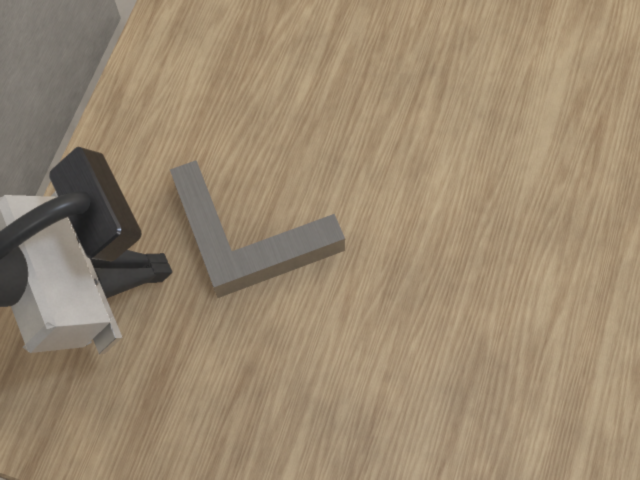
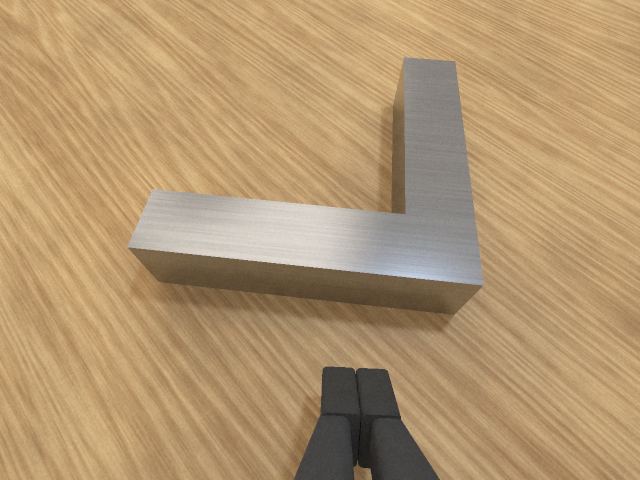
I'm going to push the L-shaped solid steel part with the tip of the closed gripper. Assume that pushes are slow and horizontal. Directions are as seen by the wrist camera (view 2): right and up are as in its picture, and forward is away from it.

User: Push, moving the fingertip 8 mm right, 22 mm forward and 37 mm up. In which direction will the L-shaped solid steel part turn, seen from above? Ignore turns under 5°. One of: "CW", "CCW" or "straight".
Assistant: straight

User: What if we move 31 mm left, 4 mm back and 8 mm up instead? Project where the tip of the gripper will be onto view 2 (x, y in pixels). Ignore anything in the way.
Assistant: (235, 366)
